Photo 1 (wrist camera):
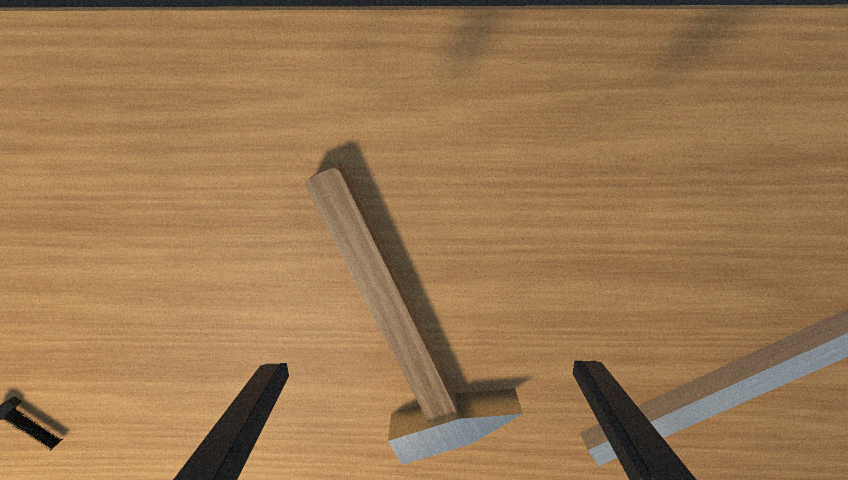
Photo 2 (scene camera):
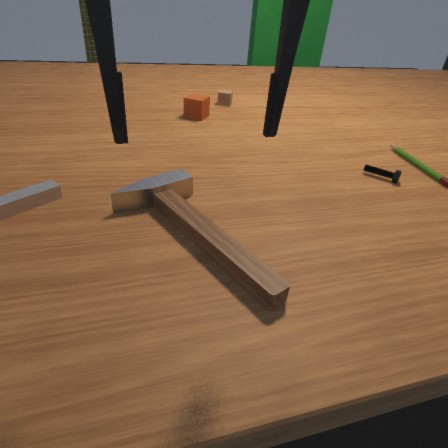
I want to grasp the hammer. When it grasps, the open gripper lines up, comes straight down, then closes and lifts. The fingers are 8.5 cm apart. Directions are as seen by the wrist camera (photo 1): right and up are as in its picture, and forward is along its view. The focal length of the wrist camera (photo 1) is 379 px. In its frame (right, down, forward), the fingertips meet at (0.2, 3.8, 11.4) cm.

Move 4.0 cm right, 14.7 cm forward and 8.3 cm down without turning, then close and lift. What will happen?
A finger hits the hammer on the way in.
